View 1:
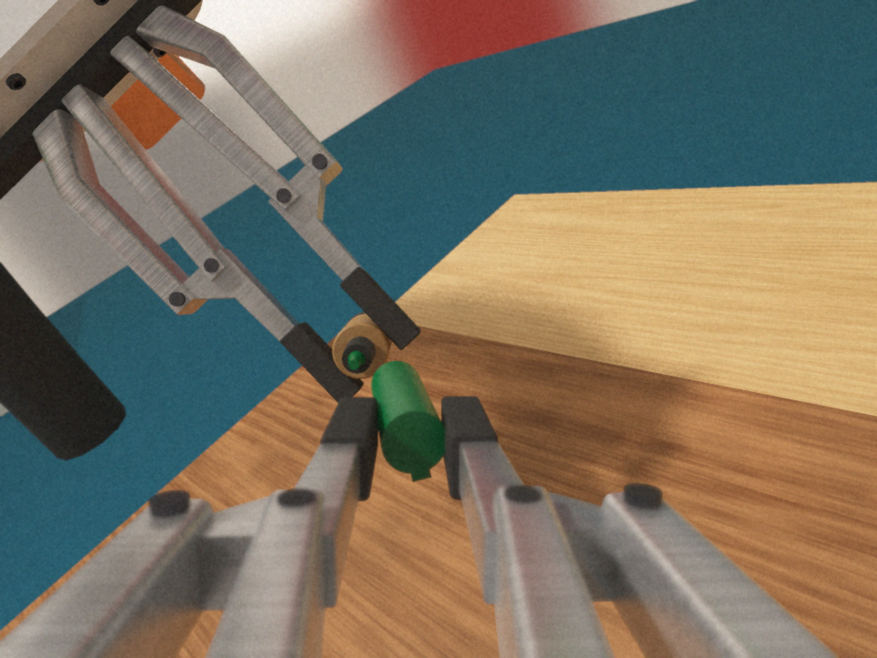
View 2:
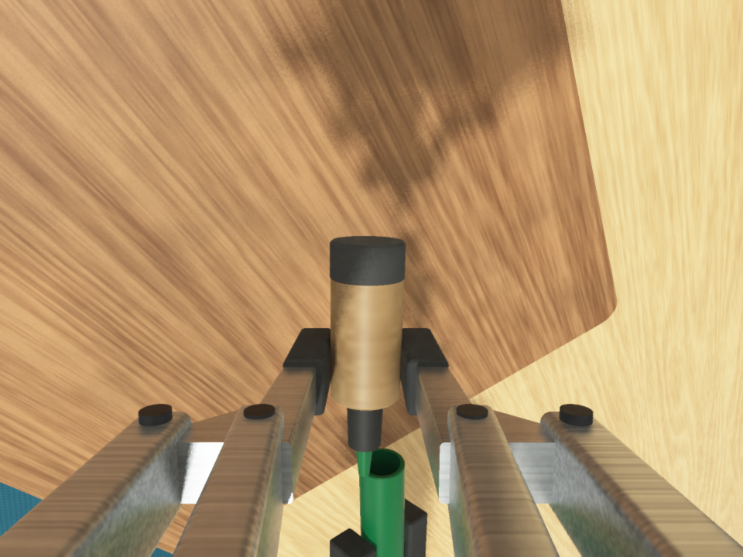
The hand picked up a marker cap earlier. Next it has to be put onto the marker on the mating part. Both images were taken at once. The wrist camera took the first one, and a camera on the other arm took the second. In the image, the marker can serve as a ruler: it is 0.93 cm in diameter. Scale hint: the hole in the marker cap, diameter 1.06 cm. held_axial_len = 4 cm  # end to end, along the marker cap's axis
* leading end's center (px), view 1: [396, 384]
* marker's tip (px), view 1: [353, 364]
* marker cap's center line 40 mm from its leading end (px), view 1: [414, 442]
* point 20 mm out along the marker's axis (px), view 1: [345, 380]
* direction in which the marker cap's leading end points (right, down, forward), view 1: [-0.15, -0.20, 0.97]
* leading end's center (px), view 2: [381, 462]
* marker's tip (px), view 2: [363, 473]
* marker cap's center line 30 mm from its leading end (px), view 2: [382, 543]
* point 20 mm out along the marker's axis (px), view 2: [362, 540]
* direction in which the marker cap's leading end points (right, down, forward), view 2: [-0.02, -0.94, -0.34]
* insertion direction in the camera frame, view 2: [0.02, -0.98, -0.21]
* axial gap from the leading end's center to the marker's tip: 3.8 mm
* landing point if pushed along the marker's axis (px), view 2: [382, 450]
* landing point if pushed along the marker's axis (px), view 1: [396, 381]
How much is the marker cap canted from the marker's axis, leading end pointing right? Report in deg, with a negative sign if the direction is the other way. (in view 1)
-6
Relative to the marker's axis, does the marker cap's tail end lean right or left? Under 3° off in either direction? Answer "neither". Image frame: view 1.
right
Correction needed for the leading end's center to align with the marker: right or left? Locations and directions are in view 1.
left
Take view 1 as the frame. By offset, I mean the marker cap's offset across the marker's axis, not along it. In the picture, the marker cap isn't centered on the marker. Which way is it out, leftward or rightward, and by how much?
Rightward, 11.3 mm
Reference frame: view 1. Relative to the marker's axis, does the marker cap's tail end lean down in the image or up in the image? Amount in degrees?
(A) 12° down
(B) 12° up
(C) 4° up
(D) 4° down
D
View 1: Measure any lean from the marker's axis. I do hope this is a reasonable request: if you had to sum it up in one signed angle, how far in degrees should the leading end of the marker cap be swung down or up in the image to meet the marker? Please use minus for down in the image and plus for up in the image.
-4°
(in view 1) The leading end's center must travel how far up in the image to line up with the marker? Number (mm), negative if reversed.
4.7
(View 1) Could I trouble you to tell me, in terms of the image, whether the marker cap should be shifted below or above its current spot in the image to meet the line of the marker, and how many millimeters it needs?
Above, 4.7 mm
